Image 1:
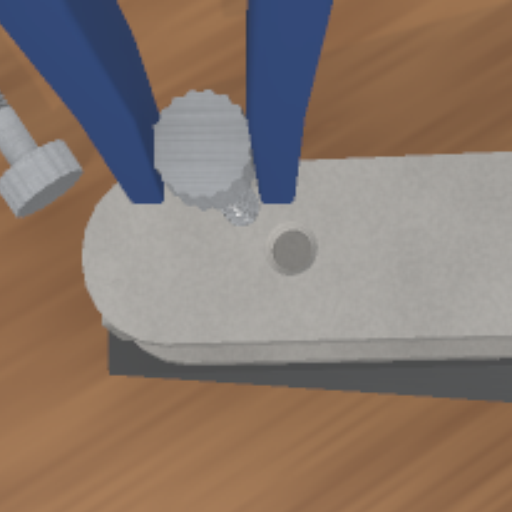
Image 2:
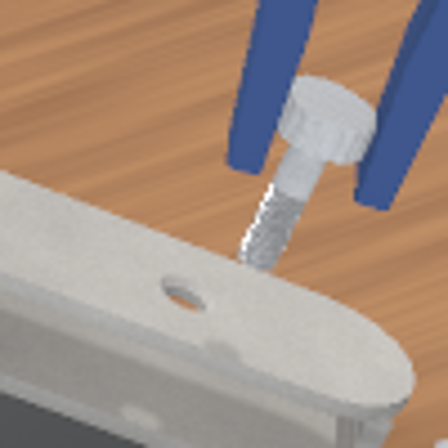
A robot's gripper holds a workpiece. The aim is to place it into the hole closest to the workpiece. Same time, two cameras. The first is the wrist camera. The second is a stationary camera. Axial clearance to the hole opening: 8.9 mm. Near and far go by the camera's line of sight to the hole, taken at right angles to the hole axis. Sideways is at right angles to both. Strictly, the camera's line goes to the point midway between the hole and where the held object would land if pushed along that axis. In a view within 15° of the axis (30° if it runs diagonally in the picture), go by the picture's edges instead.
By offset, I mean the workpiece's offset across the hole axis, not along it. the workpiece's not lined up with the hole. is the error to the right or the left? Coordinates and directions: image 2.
to the right

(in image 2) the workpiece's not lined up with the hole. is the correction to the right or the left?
to the left

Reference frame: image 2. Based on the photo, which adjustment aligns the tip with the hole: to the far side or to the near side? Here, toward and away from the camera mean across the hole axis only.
far side

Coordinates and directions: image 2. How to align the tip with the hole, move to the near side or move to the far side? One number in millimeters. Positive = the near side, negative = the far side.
-1.7
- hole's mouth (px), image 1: (291, 248)
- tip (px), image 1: (241, 208)
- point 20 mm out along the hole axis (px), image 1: (264, 199)
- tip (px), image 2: (255, 260)
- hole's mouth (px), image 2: (187, 293)
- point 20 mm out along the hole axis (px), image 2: (253, 159)
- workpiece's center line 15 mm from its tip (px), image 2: (305, 158)
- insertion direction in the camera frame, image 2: [-0.43, 0.80, 0.42]
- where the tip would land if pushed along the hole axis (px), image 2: (226, 319)
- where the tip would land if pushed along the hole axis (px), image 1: (254, 229)

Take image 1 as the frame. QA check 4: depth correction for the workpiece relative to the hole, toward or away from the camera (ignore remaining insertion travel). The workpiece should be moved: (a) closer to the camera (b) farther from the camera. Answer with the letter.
a

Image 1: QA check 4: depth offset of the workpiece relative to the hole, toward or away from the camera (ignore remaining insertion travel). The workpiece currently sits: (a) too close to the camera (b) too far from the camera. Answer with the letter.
b

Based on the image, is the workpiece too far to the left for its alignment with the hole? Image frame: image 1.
Yes

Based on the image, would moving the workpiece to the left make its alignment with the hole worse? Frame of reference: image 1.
Yes
